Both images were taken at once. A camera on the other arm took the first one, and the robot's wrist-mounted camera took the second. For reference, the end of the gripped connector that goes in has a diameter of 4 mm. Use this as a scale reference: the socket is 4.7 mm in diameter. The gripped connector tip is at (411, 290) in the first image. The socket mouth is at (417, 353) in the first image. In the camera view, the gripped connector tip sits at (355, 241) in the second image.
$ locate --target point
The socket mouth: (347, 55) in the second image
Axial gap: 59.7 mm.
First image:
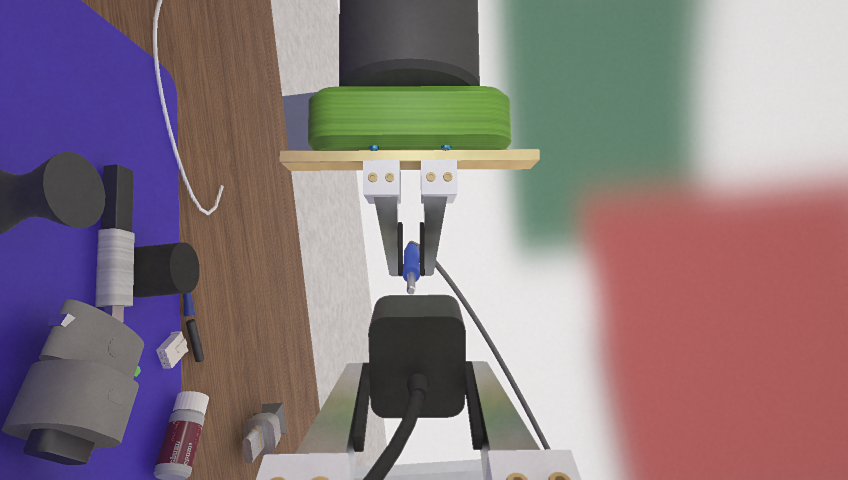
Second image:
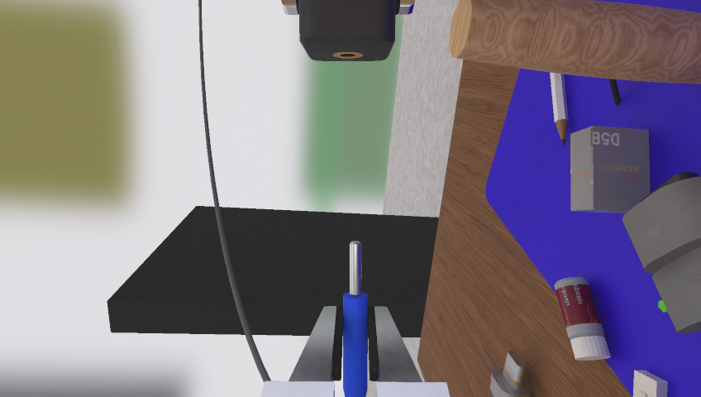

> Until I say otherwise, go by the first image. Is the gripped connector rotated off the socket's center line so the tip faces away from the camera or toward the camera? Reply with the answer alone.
away
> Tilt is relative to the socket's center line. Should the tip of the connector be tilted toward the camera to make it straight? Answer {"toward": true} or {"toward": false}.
{"toward": true}
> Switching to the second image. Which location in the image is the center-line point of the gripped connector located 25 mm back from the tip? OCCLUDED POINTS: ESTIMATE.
(355, 315)
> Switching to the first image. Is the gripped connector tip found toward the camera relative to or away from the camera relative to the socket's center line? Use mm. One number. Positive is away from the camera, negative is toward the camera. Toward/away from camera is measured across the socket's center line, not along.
-0.9
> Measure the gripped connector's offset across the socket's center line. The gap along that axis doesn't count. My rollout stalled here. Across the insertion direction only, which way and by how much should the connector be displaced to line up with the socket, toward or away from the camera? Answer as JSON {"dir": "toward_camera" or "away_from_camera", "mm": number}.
{"dir": "away_from_camera", "mm": 0.9}
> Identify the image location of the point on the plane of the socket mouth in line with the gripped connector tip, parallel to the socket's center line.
(409, 350)
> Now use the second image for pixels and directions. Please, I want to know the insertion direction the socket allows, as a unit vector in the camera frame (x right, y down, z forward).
[0.00, -0.99, -0.16]
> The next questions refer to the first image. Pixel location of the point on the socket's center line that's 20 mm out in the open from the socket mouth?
(417, 328)
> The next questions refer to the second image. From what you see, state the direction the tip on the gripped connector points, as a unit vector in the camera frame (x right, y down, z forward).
[0.00, -1.00, -0.05]
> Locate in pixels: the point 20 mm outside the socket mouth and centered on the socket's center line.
(347, 120)
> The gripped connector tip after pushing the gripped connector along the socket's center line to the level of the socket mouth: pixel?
(356, 54)
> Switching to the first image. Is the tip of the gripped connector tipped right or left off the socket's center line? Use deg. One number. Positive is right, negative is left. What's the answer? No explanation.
0
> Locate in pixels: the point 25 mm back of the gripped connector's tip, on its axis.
(411, 269)
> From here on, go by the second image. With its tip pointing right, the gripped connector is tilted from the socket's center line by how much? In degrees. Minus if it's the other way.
0
